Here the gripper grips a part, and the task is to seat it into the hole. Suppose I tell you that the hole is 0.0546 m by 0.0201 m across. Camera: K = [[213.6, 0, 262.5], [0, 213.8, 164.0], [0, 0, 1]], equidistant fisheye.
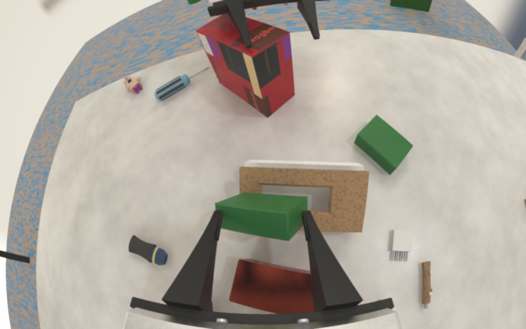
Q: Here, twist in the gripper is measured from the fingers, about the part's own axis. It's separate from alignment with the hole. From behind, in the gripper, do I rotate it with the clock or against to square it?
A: with
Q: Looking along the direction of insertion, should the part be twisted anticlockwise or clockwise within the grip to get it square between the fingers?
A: clockwise
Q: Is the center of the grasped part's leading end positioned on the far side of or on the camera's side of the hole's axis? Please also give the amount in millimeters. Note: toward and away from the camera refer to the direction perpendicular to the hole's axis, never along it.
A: 7.0 mm to the far side
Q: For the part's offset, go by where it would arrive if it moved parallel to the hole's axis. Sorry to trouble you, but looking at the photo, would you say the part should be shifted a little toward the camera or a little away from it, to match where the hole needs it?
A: toward
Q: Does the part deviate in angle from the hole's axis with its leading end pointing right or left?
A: right
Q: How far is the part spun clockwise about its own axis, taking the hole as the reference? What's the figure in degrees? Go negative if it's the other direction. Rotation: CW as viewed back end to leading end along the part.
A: -3.7
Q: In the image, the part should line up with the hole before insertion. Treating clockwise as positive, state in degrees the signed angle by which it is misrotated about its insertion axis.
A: -3.7°
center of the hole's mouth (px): [294, 199]
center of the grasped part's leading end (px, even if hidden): [274, 205]
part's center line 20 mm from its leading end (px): [262, 213]
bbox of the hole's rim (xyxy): [260, 185, 330, 212]
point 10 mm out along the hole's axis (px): [294, 203]
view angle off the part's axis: 29.9°
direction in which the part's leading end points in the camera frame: [0.47, -0.10, 0.88]
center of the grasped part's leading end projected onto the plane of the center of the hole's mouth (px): [276, 202]
